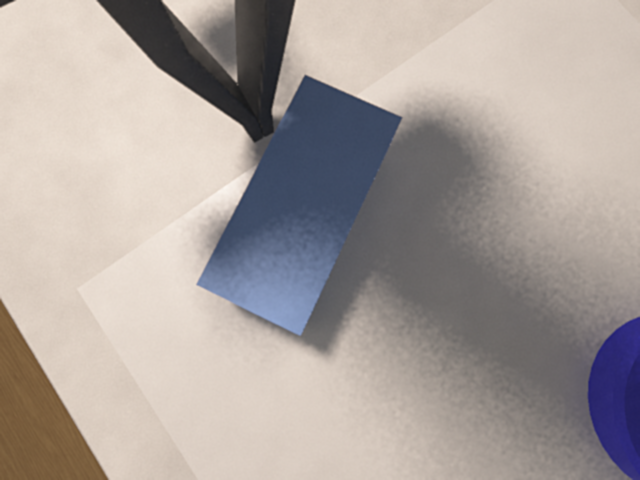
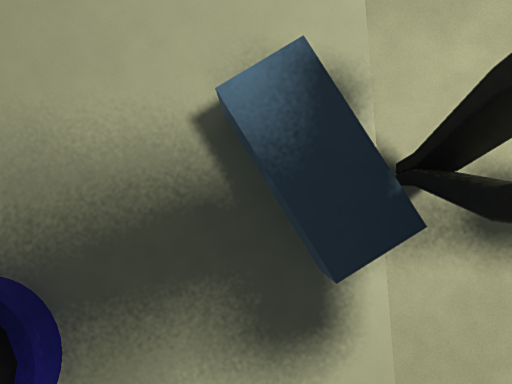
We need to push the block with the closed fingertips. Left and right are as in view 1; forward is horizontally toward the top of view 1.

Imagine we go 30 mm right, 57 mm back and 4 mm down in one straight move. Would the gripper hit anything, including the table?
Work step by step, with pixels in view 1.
Path of the gripper's tip: [254, 120] to [310, 227]
Height above the table: 10 mm to 6 mm
After 10 mm, a finger hits the block at [284, 115].
Answer: Yes
